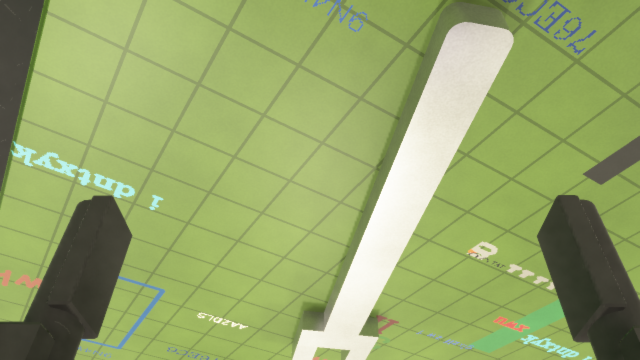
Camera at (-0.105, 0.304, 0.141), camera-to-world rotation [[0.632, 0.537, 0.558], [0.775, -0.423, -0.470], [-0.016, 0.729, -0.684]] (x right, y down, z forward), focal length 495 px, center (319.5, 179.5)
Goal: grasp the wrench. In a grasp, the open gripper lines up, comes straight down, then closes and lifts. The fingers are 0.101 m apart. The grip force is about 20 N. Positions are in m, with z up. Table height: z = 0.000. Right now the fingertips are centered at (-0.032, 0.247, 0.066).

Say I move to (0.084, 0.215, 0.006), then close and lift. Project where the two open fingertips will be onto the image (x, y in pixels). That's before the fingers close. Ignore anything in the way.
(323, 263) and (532, 264)

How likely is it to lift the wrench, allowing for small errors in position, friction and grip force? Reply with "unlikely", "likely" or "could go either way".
likely

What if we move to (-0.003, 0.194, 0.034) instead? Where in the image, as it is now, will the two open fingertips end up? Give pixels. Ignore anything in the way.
(133, 242) and (405, 243)

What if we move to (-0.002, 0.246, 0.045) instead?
(227, 211) and (559, 211)
